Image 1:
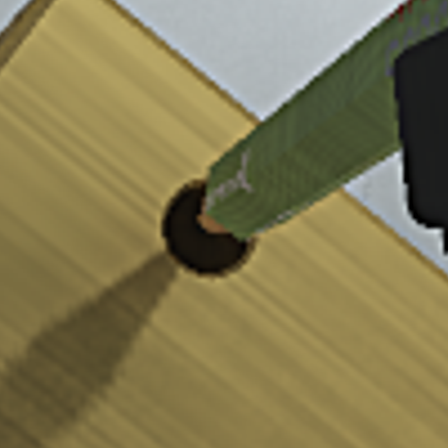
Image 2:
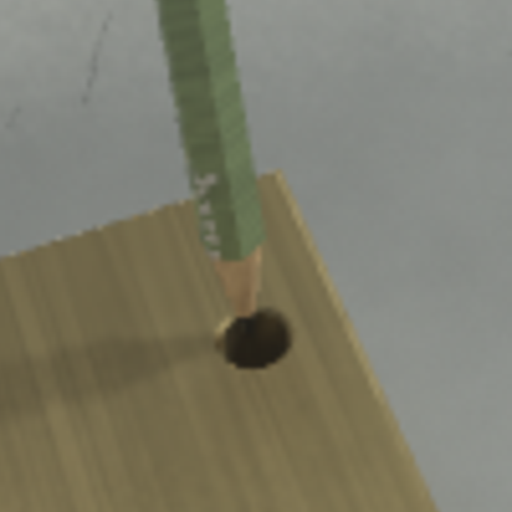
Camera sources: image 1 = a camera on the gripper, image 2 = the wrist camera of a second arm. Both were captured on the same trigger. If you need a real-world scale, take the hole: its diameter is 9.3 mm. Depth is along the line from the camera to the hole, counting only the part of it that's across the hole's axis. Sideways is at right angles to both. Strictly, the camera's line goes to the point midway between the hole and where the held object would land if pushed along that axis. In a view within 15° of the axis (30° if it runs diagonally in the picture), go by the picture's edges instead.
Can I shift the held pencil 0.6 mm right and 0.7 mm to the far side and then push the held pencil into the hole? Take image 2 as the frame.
Not yet. That move goes the wrong way. Swing the held pencil's rear end 5° to the near side, pivoting on its leading end. Move the held pencil 0.6 mm right and 0.7 mm to the near side. Then push it straight in.

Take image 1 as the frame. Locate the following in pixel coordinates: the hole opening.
x=210, y=228

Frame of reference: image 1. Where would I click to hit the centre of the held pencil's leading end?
x=202, y=226

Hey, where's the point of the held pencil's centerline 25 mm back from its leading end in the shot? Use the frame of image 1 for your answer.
x=268, y=178

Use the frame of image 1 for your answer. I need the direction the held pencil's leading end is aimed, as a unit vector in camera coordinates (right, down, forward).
[-0.13, 0.06, 0.99]

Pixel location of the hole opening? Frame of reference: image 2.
x=254, y=337

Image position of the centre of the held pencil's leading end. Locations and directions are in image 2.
x=249, y=333

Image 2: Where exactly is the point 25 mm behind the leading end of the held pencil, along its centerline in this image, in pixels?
x=224, y=194

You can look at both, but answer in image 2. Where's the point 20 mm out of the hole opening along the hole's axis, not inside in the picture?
x=241, y=235

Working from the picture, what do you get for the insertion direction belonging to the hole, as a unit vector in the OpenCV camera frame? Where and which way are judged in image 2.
[0.04, 0.82, 0.58]

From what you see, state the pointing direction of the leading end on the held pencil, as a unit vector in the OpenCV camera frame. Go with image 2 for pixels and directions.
[0.09, 0.85, 0.51]

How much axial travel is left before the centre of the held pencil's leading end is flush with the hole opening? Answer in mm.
0.2 mm

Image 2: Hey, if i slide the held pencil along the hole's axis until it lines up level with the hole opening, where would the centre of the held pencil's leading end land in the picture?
x=250, y=334

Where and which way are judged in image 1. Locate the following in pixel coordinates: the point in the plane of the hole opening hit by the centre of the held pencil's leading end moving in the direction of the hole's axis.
x=202, y=226
